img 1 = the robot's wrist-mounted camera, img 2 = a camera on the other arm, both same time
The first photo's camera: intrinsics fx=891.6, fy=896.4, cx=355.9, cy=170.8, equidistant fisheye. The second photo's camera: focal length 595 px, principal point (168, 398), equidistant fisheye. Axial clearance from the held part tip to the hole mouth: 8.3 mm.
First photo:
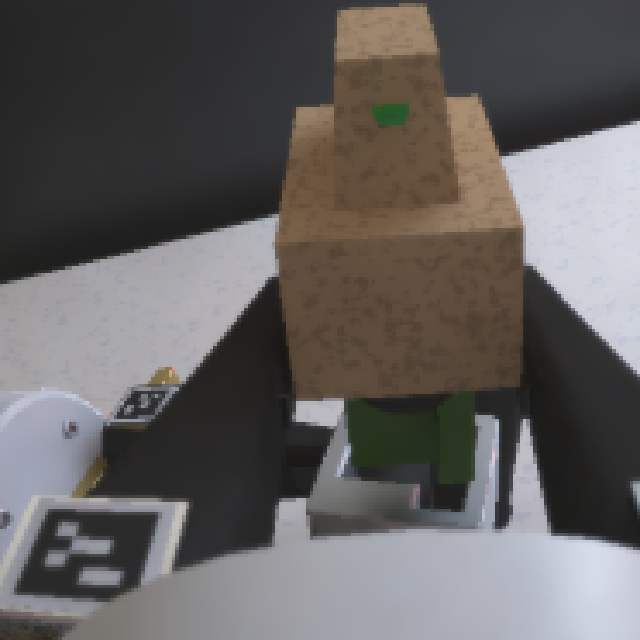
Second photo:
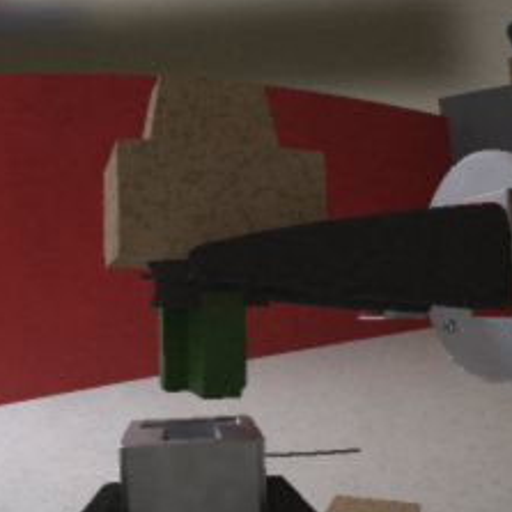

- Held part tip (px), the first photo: (409, 447)
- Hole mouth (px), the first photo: (407, 460)
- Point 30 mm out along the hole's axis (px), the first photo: (401, 332)
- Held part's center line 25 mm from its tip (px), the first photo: (403, 337)
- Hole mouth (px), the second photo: (190, 428)
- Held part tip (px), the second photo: (210, 393)
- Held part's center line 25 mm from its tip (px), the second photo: (209, 291)
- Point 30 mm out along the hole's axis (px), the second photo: (184, 305)
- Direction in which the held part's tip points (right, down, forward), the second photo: [0.01, 0.99, 0.14]
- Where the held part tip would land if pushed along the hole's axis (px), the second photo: (212, 426)
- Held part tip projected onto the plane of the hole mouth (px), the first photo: (411, 480)

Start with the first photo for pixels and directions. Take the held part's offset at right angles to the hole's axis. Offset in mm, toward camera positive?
6 mm

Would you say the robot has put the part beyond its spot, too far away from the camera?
No

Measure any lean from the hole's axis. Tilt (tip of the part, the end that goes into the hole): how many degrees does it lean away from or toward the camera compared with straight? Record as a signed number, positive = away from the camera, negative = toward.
2.2°

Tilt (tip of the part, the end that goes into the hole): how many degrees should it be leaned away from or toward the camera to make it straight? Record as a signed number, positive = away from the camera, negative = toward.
-2.2°

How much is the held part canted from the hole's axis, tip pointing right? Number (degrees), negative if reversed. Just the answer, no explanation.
0.6

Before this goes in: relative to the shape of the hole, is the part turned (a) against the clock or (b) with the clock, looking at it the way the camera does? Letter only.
a

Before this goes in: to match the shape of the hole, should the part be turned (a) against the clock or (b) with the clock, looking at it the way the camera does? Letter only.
b

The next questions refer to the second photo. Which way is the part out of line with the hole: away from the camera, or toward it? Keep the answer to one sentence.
It is out of line away from the camera.

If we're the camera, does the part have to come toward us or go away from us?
toward us

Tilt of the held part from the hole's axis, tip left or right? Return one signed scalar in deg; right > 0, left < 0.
-2.3

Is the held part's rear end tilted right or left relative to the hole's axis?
Right
